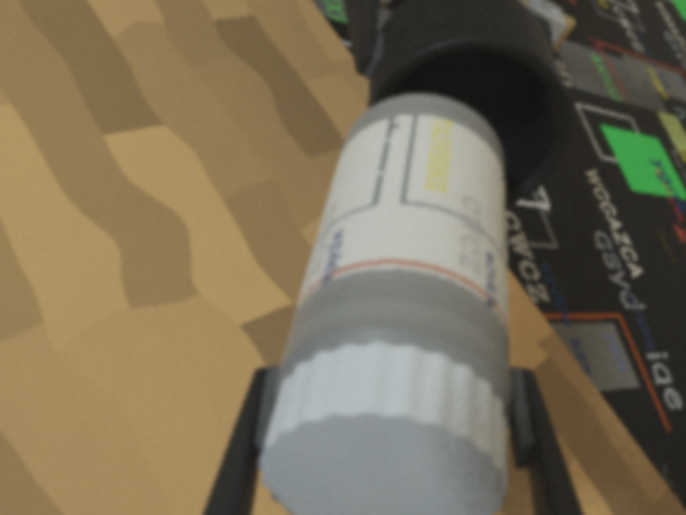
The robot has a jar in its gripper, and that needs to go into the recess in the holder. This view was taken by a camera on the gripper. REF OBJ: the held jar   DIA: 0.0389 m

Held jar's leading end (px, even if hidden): (422, 161)
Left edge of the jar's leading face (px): (352, 164)
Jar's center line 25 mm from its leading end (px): (414, 227)
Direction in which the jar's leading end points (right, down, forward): [0.08, -0.65, 0.76]
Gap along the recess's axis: 12.4 mm
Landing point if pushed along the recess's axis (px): (421, 134)
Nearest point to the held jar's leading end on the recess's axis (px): (473, 163)
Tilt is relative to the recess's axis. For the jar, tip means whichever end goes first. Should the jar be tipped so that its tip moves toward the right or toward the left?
Its tip should move toward the left.
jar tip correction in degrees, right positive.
-5.7
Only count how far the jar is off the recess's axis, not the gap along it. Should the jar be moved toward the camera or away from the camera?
away from the camera
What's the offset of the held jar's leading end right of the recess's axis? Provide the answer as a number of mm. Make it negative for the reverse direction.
-12.1
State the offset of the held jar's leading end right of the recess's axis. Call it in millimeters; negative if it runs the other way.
-12.1
